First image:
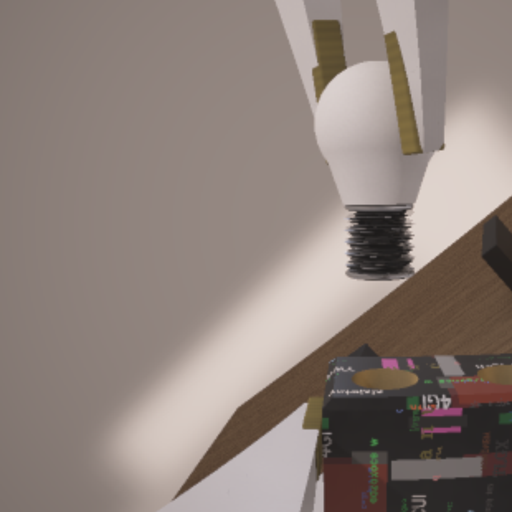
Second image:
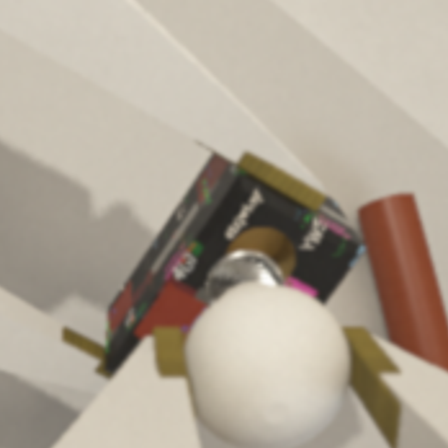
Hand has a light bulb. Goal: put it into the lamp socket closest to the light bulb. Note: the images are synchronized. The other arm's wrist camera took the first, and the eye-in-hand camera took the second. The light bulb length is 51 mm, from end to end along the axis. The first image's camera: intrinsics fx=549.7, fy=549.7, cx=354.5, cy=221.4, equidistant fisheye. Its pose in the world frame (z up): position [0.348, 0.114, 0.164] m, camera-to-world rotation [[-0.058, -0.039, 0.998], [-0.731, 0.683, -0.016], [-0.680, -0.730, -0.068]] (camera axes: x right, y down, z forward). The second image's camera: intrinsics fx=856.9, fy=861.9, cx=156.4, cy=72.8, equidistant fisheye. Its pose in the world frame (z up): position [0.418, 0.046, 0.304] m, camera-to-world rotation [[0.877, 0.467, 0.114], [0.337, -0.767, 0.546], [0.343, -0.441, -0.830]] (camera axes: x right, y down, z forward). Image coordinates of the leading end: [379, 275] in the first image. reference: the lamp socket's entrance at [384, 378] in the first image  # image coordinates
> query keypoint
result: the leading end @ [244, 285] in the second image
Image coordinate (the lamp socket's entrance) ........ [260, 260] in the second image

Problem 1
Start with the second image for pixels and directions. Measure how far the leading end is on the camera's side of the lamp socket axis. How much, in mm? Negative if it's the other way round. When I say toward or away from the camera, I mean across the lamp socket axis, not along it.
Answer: 9
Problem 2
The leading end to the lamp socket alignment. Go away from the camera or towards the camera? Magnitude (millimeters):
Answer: 9 mm away
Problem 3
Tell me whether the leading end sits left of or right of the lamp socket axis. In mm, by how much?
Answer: 5 mm left
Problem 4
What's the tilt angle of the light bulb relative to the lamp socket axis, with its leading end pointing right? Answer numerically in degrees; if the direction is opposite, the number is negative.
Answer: 0.2
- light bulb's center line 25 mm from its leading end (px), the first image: [378, 169]
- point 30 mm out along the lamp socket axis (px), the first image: [385, 266]
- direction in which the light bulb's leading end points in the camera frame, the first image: [0.01, 1.00, 0.06]
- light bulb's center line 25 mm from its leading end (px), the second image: [258, 340]
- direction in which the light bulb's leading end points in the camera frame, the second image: [-0.01, -0.18, 0.98]
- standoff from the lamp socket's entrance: 29 mm
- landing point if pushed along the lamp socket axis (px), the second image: [230, 234]
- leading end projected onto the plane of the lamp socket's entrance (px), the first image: [378, 391]
